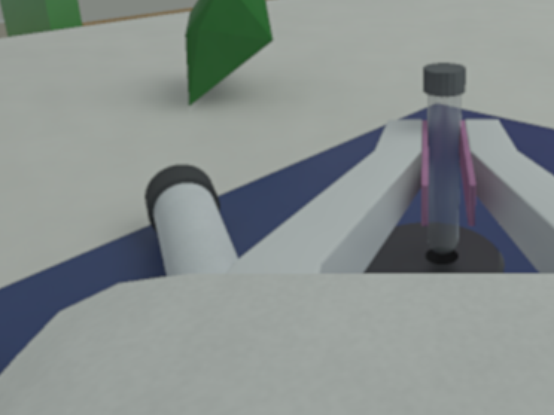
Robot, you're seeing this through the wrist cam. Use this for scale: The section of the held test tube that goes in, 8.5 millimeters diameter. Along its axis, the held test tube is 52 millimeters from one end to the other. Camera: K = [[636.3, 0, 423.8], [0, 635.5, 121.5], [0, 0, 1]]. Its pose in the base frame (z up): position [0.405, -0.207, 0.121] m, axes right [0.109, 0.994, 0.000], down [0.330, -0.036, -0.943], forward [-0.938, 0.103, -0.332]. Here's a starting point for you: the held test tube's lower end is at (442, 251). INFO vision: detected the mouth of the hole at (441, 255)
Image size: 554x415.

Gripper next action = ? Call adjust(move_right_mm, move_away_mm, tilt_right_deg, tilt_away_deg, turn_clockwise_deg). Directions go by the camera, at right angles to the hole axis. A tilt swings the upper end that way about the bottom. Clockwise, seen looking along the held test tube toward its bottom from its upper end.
adjust(-0.1, 0.0, 0, 0, 0)

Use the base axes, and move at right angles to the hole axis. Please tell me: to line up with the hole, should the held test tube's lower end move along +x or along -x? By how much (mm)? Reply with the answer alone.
0.0 mm

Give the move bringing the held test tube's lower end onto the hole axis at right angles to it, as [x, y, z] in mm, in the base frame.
[0.0, -0.1, 0.0]

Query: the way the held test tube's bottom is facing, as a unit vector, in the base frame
[0.00, 0.00, -1.00]

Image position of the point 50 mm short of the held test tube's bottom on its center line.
(444, 74)

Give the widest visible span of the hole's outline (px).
34 px

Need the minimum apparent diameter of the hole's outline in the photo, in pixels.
18 px

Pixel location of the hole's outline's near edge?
(441, 264)

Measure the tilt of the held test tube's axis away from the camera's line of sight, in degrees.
59°

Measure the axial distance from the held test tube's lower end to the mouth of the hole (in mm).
1.4 mm

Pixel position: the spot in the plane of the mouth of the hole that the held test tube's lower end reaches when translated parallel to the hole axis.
(442, 255)
